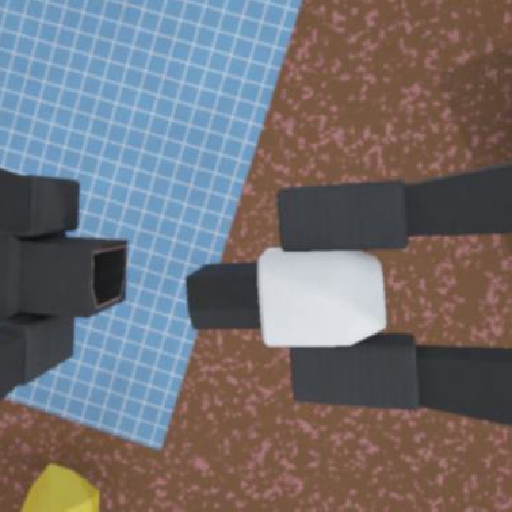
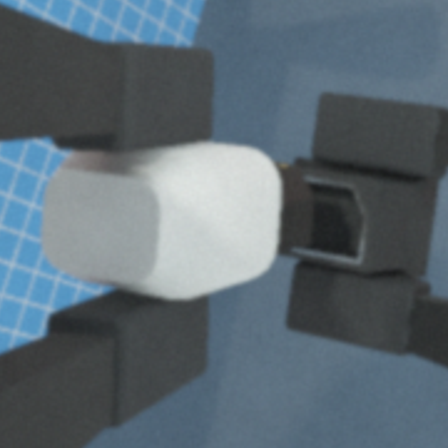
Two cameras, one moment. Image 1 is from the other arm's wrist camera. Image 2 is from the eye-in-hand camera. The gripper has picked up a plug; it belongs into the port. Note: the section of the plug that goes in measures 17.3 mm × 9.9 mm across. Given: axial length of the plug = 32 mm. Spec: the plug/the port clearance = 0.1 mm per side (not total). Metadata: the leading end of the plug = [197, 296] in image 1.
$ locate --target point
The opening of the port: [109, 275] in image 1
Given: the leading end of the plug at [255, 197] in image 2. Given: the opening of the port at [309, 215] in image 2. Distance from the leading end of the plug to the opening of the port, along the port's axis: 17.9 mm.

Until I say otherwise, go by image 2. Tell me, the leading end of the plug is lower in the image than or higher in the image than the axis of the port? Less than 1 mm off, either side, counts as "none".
Higher

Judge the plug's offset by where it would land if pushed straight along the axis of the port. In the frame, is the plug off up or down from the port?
up

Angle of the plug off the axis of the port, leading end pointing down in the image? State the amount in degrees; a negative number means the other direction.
-6

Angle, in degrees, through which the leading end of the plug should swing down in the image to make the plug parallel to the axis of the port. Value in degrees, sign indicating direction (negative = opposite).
6

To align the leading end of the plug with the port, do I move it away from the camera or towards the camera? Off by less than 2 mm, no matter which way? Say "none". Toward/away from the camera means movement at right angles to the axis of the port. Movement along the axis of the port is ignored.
none

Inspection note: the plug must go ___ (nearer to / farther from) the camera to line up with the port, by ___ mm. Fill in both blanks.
Farther from, 1 mm

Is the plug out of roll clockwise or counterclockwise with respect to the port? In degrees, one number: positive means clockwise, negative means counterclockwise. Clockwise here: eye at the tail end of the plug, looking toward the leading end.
-2
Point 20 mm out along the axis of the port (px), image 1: [209, 283]
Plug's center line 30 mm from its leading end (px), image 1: [365, 291]
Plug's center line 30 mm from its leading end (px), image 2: [113, 223]
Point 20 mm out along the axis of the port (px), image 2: [242, 215]
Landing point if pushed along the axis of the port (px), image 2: [314, 199]
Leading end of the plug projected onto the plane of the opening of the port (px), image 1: [108, 288]

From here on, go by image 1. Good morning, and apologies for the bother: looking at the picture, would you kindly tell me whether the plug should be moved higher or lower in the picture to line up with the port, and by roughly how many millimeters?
Higher, by 3 mm

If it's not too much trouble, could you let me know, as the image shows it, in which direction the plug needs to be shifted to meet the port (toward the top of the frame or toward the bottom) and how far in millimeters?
Toward the top of the frame, 3 mm
